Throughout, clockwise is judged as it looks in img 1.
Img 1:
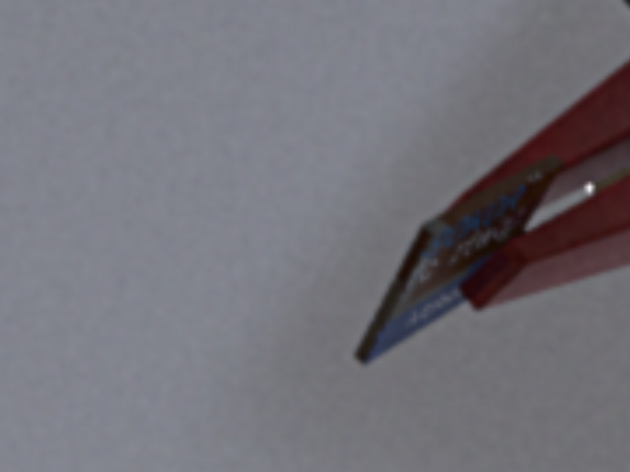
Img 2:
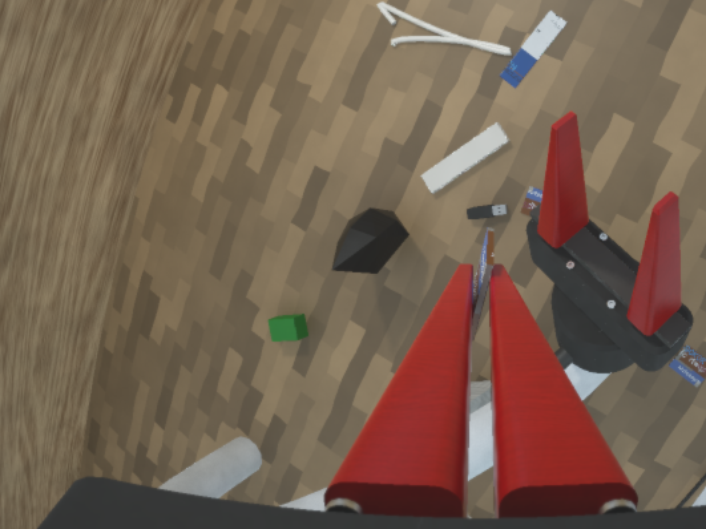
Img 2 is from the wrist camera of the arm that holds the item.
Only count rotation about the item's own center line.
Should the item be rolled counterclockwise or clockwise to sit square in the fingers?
Clockwise
